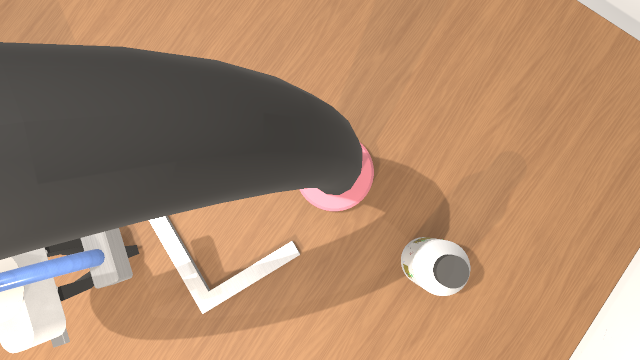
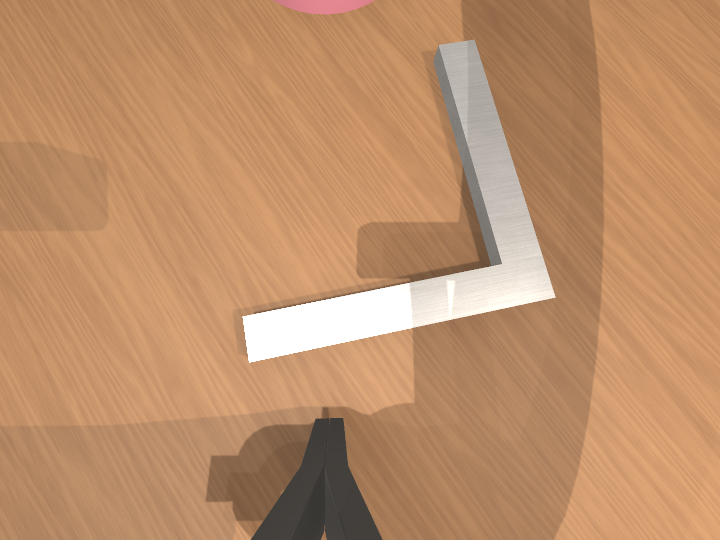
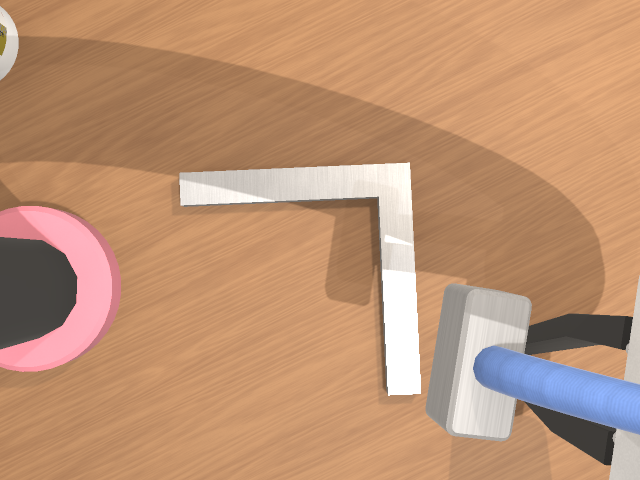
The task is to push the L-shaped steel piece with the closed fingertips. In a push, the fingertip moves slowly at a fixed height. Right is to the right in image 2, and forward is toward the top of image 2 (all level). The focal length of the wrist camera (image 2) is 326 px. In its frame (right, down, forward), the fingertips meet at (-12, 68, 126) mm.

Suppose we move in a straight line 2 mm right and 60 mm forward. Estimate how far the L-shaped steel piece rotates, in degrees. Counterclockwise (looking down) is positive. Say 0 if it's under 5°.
-17
